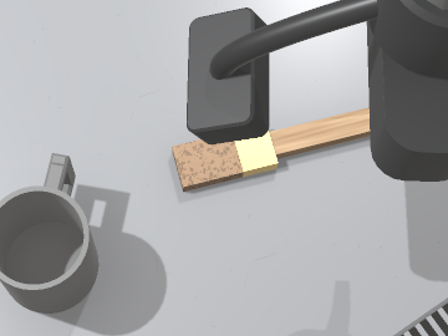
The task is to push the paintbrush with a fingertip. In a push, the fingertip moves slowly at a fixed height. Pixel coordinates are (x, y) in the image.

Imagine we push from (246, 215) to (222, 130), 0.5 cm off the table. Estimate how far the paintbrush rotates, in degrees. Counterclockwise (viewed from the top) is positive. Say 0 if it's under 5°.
-32
